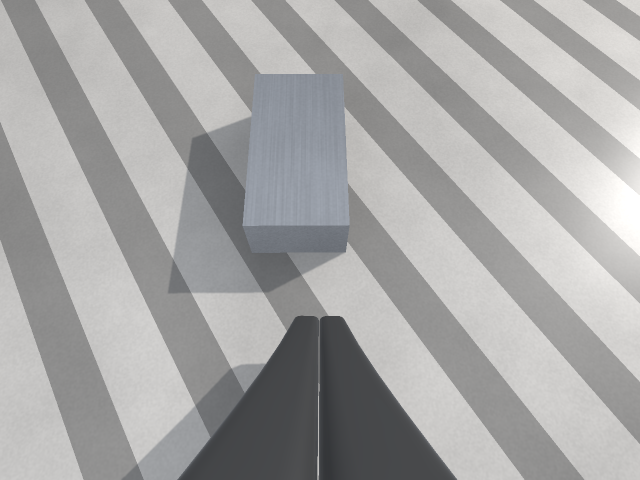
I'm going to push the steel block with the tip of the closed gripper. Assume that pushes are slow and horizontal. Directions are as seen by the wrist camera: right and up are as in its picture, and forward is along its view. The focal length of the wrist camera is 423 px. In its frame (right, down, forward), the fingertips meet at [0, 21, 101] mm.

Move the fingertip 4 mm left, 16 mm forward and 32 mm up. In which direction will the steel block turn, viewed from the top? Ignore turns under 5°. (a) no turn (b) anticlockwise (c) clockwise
a

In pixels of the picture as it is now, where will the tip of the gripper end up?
[305, 199]

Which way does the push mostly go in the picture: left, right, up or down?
up

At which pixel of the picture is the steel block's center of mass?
[298, 160]

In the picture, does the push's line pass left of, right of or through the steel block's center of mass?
Through it

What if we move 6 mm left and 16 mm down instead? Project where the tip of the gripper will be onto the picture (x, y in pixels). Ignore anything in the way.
[293, 395]
